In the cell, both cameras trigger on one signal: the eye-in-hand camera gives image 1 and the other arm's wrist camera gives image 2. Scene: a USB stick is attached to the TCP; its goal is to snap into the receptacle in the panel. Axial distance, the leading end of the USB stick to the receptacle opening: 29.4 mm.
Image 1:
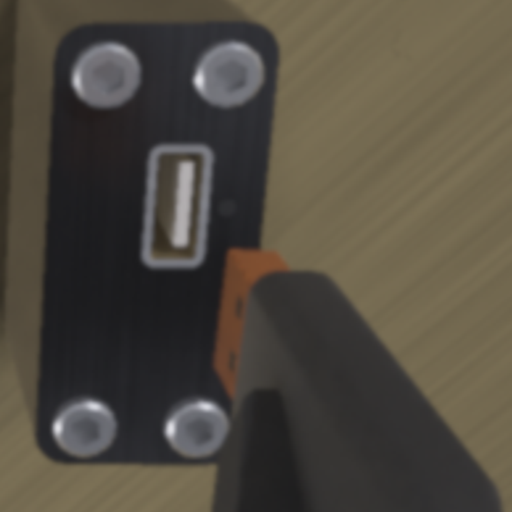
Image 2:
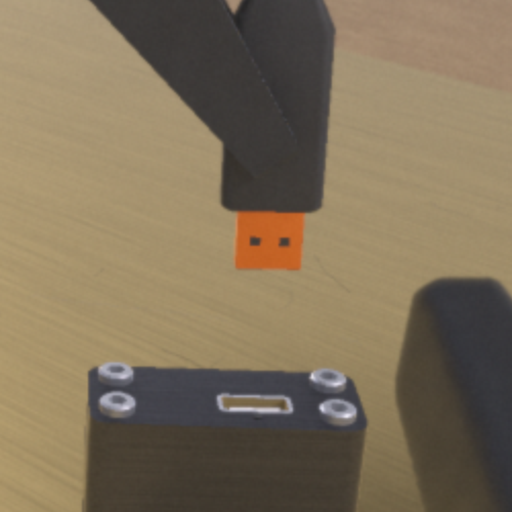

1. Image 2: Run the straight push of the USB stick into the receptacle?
Yes. It's lined up and straight, so slide it straight in.
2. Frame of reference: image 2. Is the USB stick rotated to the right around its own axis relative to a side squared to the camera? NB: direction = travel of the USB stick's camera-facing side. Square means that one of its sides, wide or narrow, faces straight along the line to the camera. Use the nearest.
Yes
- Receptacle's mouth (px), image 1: (177, 206)
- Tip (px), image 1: (245, 309)
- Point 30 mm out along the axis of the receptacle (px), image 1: (247, 311)
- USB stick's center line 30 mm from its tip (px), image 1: (347, 473)
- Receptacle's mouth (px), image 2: (254, 403)
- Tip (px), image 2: (267, 265)
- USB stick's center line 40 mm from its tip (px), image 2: (279, 57)
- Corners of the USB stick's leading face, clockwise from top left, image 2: (233, 260), (298, 260), (300, 270), (235, 269)
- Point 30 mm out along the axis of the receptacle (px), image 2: (267, 262)
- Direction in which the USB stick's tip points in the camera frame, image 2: [0.02, 0.91, 0.41]
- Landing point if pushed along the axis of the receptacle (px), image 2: (254, 403)
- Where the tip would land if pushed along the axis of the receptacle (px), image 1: (176, 207)
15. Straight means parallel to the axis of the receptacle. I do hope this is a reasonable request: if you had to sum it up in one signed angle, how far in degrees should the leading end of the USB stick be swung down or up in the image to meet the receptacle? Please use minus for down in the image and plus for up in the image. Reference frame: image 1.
-1.5°
